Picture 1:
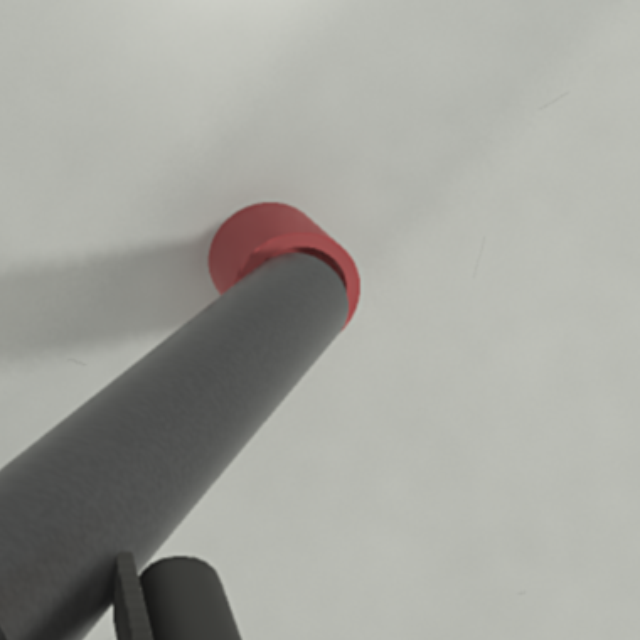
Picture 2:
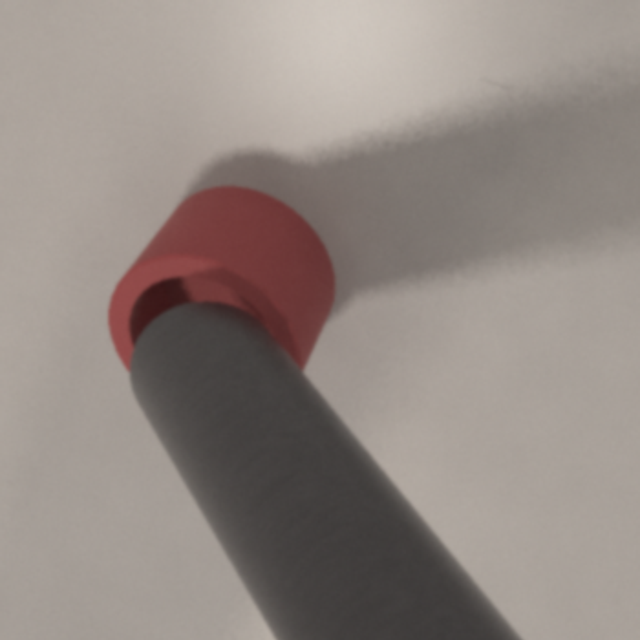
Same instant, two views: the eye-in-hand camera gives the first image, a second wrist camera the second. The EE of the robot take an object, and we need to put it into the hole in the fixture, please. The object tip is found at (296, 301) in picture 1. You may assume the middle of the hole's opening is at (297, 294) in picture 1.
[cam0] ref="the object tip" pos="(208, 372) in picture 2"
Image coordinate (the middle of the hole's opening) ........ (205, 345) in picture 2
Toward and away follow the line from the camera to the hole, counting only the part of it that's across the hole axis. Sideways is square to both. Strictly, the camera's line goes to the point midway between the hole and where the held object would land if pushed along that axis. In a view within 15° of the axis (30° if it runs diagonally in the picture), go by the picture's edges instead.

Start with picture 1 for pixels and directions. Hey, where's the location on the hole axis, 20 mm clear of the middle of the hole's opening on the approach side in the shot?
(327, 329)
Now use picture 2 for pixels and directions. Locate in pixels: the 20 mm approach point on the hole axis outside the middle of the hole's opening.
(161, 418)
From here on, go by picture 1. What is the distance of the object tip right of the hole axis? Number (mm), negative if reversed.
-2.2
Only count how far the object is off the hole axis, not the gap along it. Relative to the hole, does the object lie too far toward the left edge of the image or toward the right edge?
It lies too far toward the left edge.
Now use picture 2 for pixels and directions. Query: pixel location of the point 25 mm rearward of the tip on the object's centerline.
(265, 454)
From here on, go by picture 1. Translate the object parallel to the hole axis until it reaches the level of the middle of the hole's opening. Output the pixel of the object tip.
(287, 290)
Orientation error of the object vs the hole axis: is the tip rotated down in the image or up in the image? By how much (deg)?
1 degree down
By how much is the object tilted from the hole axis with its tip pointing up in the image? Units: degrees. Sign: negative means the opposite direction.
-1
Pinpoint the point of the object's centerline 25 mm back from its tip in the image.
(257, 339)
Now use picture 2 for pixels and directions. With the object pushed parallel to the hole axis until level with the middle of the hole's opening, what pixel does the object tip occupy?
(221, 349)
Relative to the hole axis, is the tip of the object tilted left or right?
Left
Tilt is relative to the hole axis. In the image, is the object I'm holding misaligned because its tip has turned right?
No
